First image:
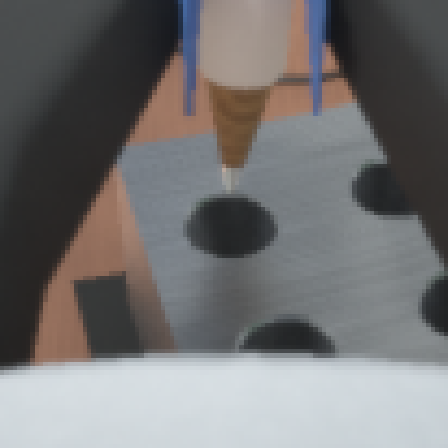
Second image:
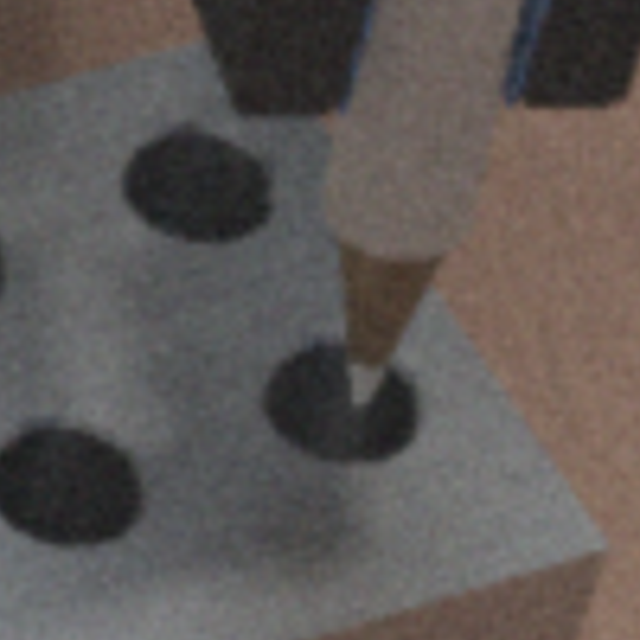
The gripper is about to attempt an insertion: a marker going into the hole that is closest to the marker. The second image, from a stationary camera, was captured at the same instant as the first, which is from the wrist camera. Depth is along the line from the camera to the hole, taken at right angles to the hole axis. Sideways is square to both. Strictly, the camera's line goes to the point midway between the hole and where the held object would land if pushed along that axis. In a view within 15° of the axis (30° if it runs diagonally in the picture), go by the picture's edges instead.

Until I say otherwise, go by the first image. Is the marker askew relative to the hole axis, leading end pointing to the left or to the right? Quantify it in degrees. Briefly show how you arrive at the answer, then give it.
Leading end at (230, 190)
30 mm back along its center line: (243, 38)
If it were straight, that would be at (229, 38)
The difference has a component of 14.2 px to the right
At about 7.42 px/mm, that's 14.2 / 7.42 = 1.9 mm
Its upper end leans asin(1.9 / 30) = 4° that way, so its leading end points to the left
=> 4° left

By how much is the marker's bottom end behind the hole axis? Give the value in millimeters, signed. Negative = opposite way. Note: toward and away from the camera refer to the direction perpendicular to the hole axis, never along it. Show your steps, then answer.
The first image: leading end at (230, 190), hole at (231, 224)
The second image: leading end at (360, 401), hole at (342, 400)
Let g be the gap along the axis, d the offset away from the first image's camera, and s the offset to the right in the first image
s ≈ 0.0 mm
In the first image it looks 5.4 mm out along the axis: 0.68 g + 0.73 d = 5.4
In the second image it looks 0.3 mm out along the axis: 0.65 g - 0.69 d - 0.31 s = 0.3
Solving: g = 4.2 mm, d = 3.5 mm
=> 3.5
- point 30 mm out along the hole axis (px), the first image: (229, 77)
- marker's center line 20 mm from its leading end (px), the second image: (390, 250)
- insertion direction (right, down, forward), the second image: [0.01, 0.63, 0.78]
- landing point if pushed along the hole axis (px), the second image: (351, 431)
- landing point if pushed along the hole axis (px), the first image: (230, 208)
